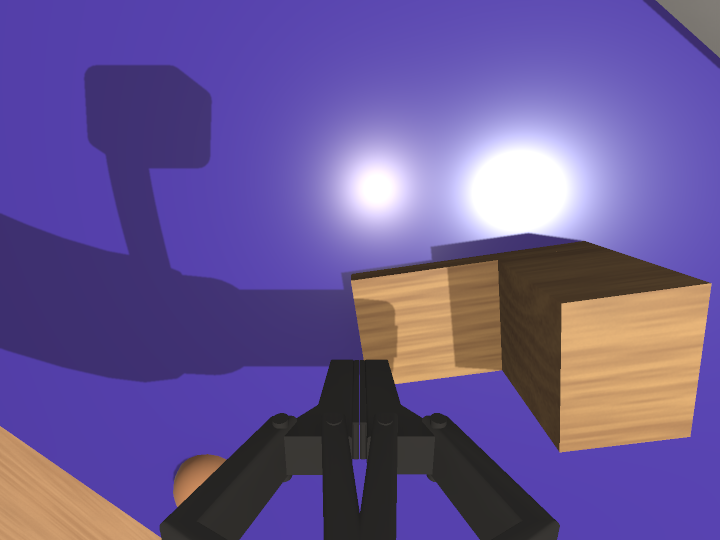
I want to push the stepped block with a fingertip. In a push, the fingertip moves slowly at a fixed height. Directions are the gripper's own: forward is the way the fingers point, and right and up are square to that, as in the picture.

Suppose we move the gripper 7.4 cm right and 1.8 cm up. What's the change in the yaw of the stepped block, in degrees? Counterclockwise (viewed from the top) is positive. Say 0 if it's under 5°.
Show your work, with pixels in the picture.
The push goes from (359, 374) to (557, 332).
In the picture, it goes mostly right.
The center of mass is at (540, 329). Projected to the push's height, it's at (546, 335).
The push's line passes through the center of mass.
Pushing right, through the center of mass, slides it with almost no turn.
Answer: 0

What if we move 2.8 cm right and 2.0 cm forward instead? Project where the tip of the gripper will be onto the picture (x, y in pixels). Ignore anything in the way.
(422, 349)

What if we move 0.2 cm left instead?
(355, 374)

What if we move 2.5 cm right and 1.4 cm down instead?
(421, 404)
